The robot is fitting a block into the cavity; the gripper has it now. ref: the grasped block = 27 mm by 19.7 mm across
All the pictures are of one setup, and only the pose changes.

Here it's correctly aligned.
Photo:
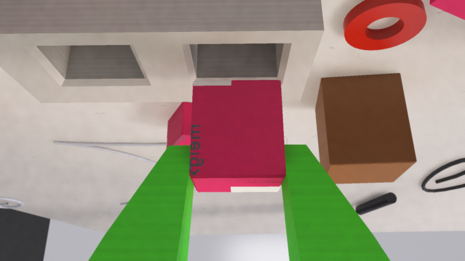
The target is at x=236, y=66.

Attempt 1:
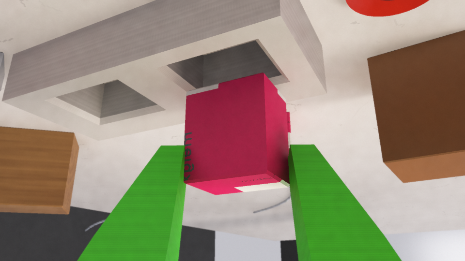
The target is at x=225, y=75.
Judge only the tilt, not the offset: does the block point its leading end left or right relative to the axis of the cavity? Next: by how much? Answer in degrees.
0°
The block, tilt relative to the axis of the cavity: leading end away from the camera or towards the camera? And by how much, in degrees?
0°
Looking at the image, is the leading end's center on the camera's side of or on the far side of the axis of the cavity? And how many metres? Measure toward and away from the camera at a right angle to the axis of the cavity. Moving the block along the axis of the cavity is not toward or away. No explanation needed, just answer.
0.0074 m to the far side
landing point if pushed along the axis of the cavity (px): x=237, y=86
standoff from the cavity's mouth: 0.0028 m

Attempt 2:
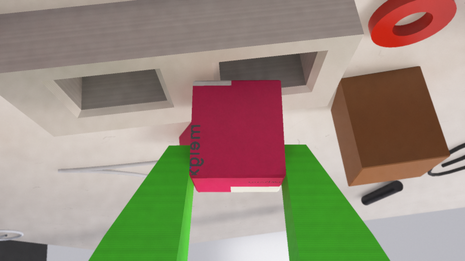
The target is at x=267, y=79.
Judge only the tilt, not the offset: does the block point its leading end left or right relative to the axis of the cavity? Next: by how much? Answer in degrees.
6° right
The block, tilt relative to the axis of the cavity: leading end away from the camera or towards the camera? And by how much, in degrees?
1° away
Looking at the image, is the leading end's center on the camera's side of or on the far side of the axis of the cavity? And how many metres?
0.0034 m to the far side
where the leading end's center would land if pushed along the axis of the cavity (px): x=236, y=88
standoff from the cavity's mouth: 0.0018 m

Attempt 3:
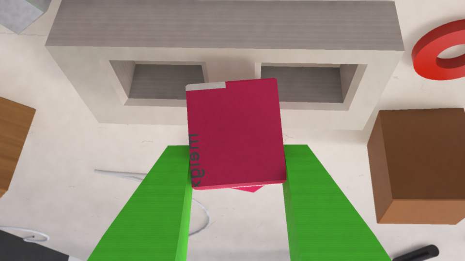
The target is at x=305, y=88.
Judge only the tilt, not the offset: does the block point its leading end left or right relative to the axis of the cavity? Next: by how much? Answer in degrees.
6° left
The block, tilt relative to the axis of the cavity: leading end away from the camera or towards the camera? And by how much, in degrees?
20° towards
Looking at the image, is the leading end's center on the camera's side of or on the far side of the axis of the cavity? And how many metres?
0.0065 m to the camera's side
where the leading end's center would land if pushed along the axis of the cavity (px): x=232, y=77
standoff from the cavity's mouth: 0.0047 m

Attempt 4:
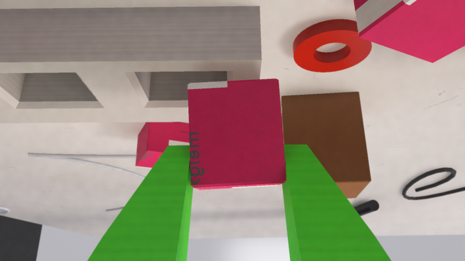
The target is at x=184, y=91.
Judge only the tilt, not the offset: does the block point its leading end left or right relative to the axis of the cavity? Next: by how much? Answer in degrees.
4° left
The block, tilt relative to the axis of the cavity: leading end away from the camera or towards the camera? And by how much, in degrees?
10° towards
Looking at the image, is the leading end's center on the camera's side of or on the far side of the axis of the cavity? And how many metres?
0.0099 m to the camera's side
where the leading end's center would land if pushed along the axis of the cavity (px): x=233, y=78
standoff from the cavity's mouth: 0.0040 m

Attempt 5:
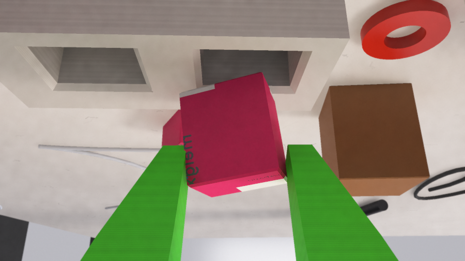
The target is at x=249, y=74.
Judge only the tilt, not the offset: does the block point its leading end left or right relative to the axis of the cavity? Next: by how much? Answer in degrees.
7° left
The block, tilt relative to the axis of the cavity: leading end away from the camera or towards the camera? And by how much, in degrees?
0°
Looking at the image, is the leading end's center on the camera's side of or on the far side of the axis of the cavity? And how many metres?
0.0078 m to the far side
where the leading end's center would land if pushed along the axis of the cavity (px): x=228, y=86
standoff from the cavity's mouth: 0.0030 m
